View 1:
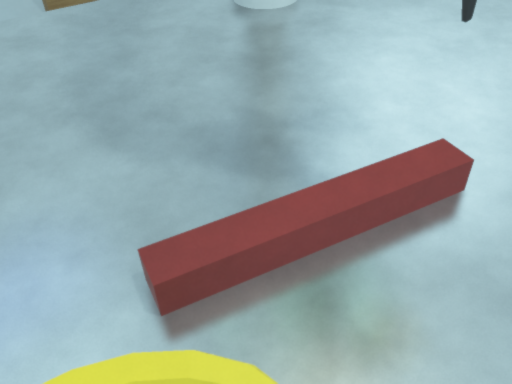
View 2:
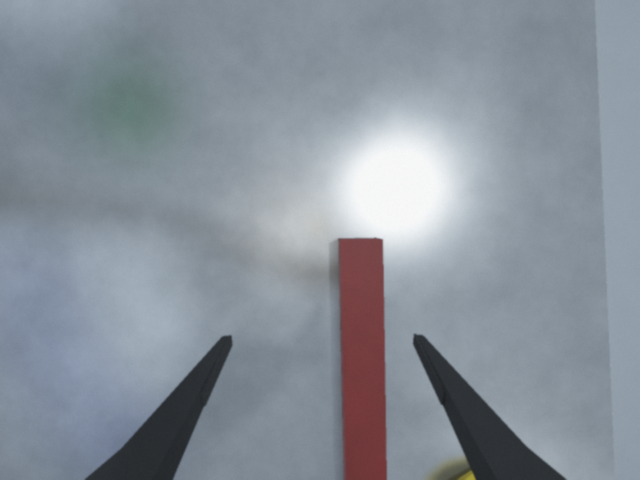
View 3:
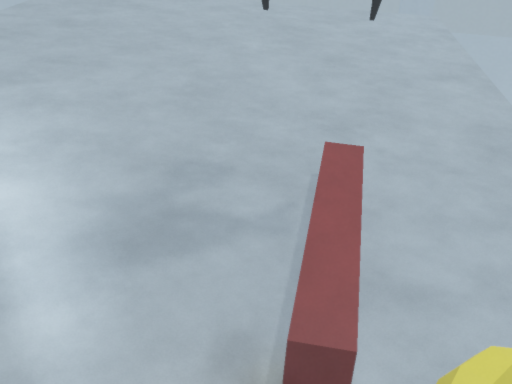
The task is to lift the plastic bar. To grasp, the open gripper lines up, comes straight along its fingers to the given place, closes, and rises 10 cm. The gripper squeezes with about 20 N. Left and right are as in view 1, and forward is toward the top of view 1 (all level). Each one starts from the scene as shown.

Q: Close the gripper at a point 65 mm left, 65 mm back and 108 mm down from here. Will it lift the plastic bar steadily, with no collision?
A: Yes

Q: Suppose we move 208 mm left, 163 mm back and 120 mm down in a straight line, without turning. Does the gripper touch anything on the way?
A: Yes.

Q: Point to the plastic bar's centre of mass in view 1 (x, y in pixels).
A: [319, 216]
